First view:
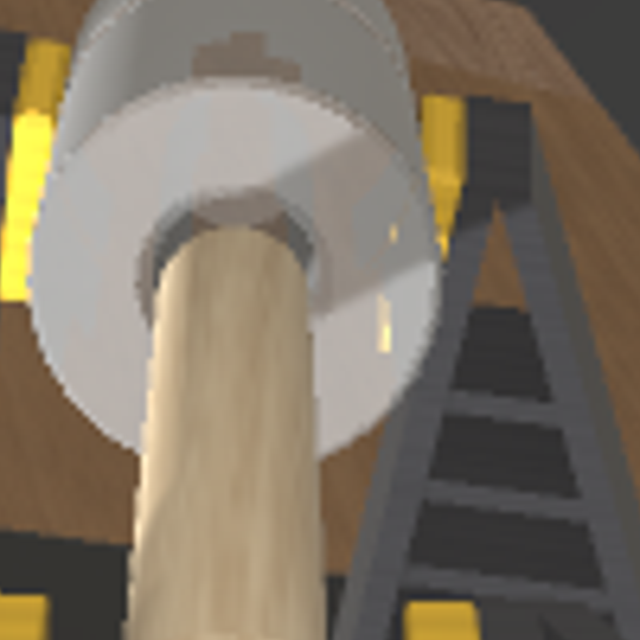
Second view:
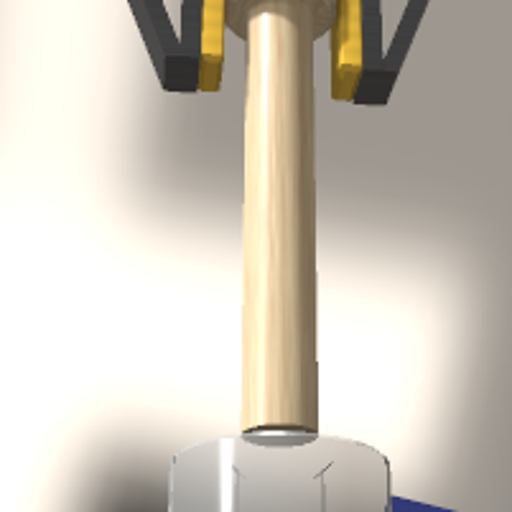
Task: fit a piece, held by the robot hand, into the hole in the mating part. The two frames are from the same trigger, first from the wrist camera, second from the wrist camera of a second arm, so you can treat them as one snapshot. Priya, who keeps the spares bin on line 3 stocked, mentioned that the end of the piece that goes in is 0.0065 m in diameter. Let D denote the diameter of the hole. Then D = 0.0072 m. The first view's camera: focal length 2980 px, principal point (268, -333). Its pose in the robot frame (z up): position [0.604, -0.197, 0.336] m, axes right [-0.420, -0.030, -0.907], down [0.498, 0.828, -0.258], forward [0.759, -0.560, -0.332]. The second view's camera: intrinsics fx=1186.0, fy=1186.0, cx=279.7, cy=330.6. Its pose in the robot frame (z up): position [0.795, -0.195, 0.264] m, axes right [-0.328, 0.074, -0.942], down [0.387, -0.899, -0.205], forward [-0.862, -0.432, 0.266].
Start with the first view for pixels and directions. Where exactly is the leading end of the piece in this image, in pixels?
(233, 300)
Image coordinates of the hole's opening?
(235, 281)
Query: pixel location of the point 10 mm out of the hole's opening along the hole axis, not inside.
(233, 365)
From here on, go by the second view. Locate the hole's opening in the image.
(280, 463)
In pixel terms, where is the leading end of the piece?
(279, 435)
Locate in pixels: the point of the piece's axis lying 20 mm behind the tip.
(279, 221)
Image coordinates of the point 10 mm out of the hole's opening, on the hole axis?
(280, 350)
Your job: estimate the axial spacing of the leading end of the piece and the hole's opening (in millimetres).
2
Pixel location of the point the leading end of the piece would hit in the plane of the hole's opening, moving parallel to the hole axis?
(279, 463)
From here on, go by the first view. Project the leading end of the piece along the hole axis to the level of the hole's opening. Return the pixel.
(234, 281)
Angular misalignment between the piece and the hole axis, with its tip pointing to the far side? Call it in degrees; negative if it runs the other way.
0
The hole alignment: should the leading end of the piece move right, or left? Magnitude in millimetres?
0 mm
